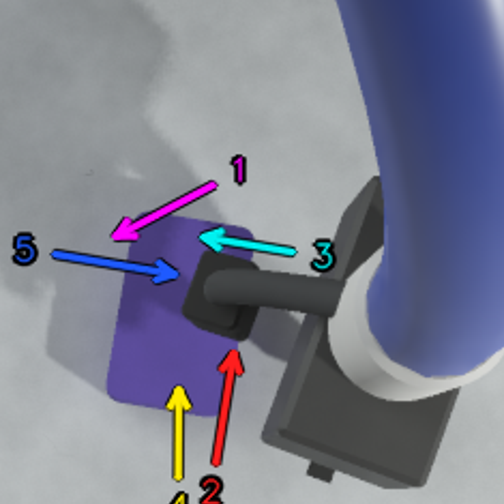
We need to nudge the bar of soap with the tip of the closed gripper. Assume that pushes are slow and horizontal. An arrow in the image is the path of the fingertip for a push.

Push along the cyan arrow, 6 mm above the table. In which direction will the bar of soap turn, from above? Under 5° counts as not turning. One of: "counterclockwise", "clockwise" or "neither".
counterclockwise
